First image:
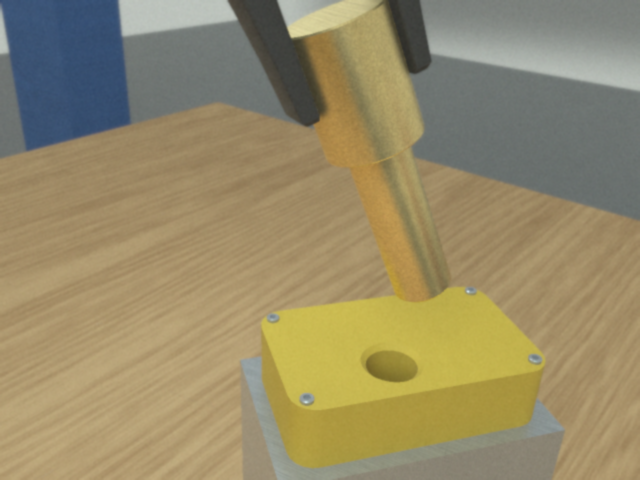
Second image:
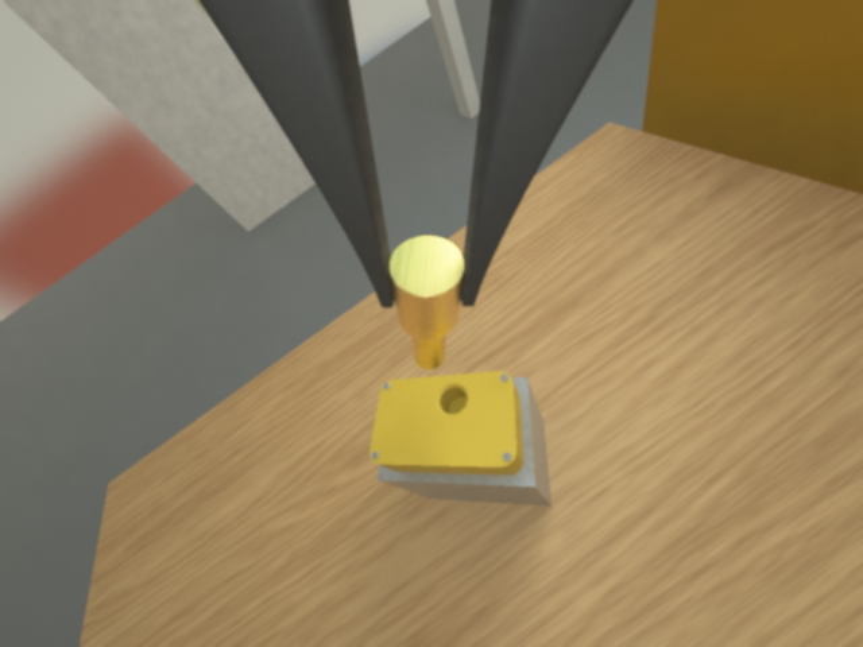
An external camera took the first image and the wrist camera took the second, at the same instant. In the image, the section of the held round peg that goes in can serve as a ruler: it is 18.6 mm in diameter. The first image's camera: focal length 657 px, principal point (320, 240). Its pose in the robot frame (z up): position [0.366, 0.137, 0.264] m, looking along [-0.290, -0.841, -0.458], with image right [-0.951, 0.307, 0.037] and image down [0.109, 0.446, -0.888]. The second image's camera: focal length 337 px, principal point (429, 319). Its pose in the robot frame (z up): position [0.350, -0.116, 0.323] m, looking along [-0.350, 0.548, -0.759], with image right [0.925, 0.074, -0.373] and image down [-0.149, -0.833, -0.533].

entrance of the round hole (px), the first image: (392, 361)
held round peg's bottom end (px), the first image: (423, 286)
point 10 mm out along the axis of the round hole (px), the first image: (394, 339)
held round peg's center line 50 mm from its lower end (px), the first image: (376, 147)
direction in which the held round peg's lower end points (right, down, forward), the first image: [0.34, 0.82, 0.47]
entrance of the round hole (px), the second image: (451, 399)
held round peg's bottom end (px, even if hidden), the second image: (429, 355)
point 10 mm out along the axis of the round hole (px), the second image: (446, 393)
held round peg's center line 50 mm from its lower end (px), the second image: (428, 314)
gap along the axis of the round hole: 39.3 mm
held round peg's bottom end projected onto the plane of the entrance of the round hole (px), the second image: (450, 381)
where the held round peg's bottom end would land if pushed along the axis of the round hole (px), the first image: (411, 383)
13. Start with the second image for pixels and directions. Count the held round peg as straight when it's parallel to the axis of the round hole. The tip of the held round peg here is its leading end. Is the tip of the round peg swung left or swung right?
It's swung left.
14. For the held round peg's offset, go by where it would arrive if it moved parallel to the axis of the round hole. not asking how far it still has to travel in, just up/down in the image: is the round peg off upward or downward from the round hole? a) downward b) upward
b
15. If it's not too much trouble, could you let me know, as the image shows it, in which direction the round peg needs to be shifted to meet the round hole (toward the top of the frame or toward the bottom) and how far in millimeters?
Toward the bottom of the frame, 13.0 mm
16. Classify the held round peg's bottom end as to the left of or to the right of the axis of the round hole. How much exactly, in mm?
left, 0.5 mm
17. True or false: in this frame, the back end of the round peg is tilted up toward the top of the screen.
False
